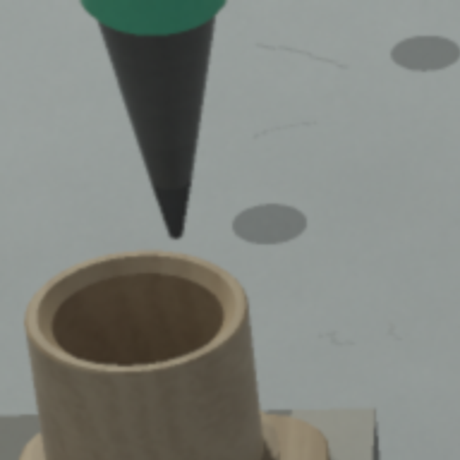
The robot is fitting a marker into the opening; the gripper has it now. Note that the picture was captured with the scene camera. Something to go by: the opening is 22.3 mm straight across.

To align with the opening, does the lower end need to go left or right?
left

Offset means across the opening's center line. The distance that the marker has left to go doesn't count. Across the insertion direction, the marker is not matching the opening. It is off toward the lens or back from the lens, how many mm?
Toward the lens, 8.2 mm.

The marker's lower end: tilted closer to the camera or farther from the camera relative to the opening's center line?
farther
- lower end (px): [176, 234]
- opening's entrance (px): [136, 309]
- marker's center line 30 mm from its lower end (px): [159, 50]
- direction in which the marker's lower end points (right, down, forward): [-0.11, 0.66, 0.75]
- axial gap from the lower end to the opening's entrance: 16.4 mm
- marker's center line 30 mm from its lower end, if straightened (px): [151, 29]
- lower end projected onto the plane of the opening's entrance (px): [188, 340]
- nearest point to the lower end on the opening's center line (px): [122, 204]
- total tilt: 9°
